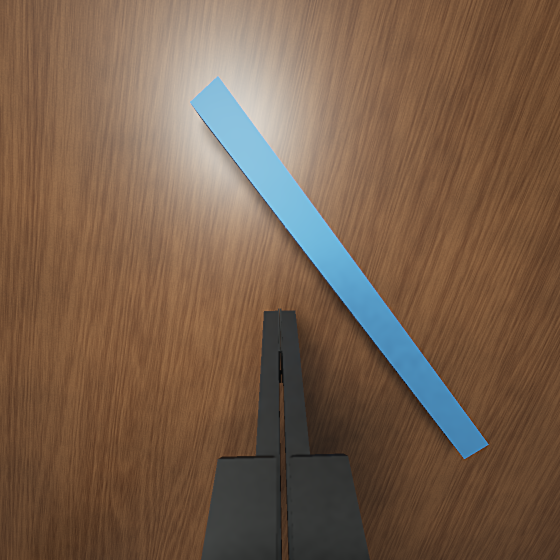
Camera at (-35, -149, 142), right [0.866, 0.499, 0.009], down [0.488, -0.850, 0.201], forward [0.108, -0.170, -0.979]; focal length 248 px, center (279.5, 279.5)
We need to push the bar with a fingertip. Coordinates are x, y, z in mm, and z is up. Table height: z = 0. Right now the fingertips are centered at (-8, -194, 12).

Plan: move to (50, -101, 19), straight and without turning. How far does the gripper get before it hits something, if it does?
About 27 mm

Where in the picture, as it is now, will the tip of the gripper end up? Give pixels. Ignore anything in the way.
(477, 229)
